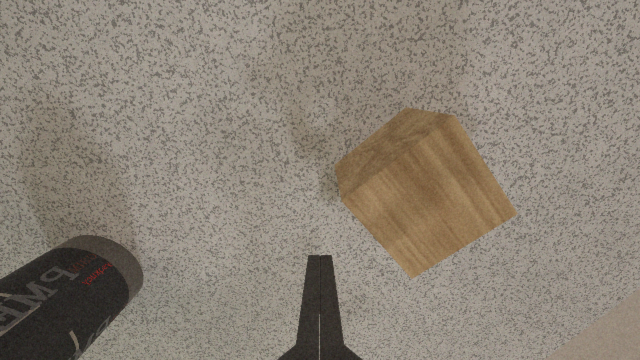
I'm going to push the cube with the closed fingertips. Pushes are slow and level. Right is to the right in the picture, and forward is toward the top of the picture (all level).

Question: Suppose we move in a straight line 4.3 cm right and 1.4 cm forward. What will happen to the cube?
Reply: It slides, and turns counterclockwise by about 20° (seen from above).

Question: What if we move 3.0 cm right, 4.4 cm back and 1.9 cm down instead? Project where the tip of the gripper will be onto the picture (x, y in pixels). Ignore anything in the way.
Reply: (364, 298)

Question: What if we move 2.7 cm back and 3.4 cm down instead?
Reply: (320, 263)
